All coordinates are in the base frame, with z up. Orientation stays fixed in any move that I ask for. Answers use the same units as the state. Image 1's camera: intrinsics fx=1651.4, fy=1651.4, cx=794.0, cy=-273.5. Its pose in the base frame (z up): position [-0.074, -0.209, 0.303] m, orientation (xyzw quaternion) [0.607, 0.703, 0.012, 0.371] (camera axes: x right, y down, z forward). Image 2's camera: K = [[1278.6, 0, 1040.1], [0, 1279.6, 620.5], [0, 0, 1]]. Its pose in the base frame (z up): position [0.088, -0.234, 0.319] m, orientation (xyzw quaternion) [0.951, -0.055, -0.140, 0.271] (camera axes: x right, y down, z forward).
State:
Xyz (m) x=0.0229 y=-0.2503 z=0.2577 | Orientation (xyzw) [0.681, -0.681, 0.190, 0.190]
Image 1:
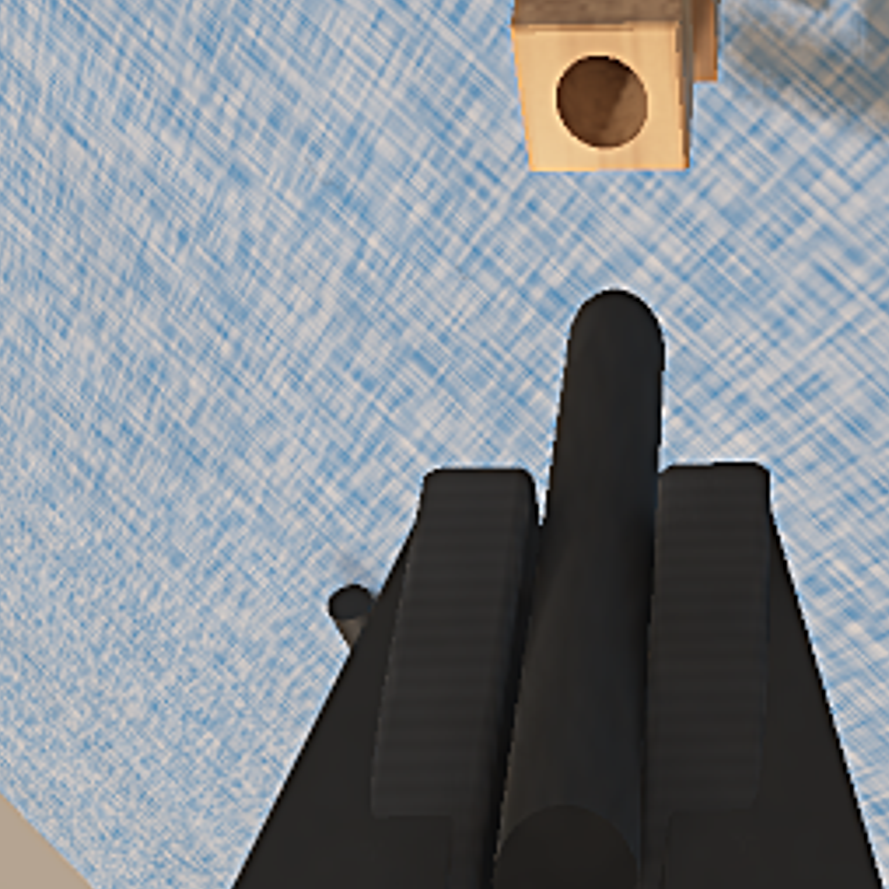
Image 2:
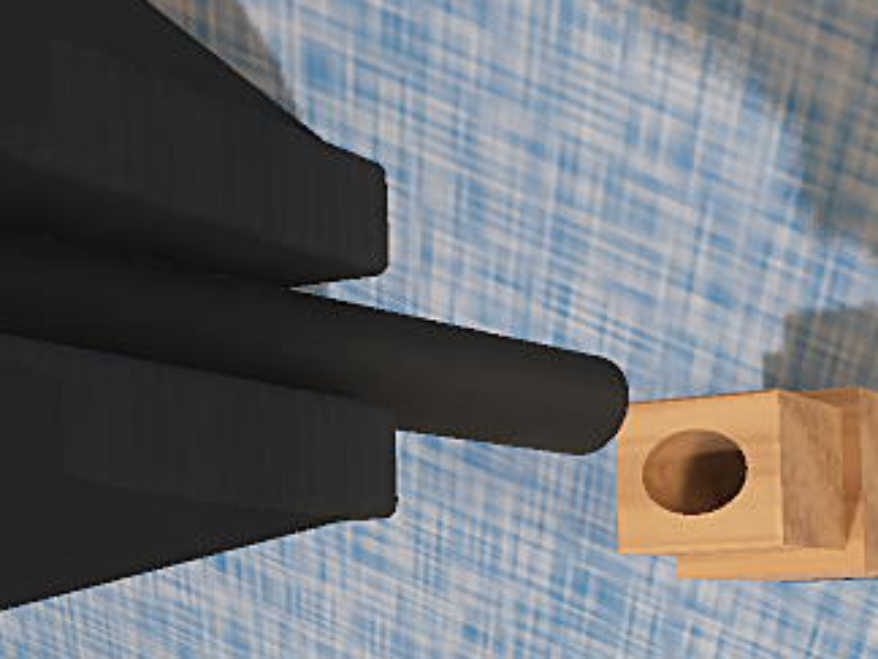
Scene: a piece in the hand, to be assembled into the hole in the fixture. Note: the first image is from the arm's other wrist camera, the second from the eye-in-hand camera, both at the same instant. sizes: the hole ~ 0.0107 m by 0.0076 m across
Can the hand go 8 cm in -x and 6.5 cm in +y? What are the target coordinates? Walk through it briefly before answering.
Now at x=0.0229 y=-0.2503 z=0.2577
Move by x=-0.0800 y=0.0650 z=0.0000
x: 0.0229 - 0.0800 = -0.0571
y: -0.2503 + 0.0650 = -0.1853
z: 0.2577 + 0.0000 = 0.2577
Answer: x=-0.0571 y=-0.1853 z=0.2577
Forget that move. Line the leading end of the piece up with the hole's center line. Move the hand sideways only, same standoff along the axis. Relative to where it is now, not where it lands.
x=-0.0043 y=-0.0021 z=0.0013
